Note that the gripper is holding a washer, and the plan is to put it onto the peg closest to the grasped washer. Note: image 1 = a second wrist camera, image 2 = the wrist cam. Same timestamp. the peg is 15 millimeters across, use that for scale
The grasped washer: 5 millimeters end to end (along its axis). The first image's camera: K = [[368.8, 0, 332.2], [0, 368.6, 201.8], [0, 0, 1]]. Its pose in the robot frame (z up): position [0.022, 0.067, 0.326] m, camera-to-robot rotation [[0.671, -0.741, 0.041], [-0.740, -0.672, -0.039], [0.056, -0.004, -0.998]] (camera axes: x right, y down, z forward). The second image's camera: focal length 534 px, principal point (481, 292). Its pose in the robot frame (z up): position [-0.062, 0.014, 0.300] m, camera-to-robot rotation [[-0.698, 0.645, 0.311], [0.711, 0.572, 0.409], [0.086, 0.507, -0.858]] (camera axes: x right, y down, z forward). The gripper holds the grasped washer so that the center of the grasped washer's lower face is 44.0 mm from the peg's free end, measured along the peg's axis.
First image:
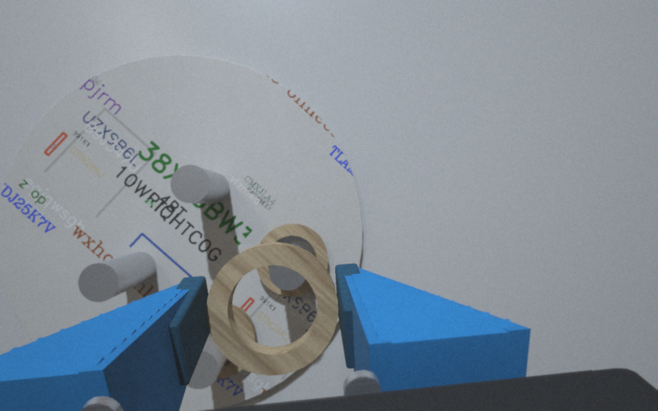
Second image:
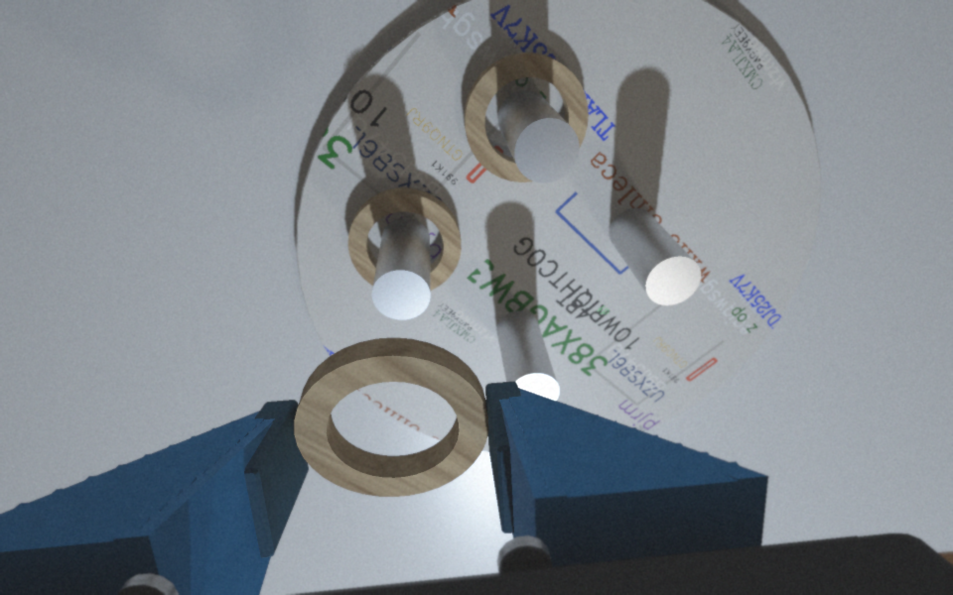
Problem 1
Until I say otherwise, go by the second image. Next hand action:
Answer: It's lined up and straight, so guide it straight on.
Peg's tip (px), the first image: (288, 271)
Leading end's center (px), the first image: (275, 304)
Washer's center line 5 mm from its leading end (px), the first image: (273, 309)
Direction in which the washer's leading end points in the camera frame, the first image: [-0.05, 0.00, 1.00]
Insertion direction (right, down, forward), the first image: [-0.06, 0.00, 1.00]
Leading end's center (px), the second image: (394, 411)
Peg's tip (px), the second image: (401, 295)
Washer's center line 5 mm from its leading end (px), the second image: (393, 430)
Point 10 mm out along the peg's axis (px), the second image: (399, 316)
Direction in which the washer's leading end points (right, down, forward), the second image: [-0.10, -0.51, 0.86]
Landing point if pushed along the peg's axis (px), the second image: (404, 292)
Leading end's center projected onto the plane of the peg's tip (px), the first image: (286, 273)
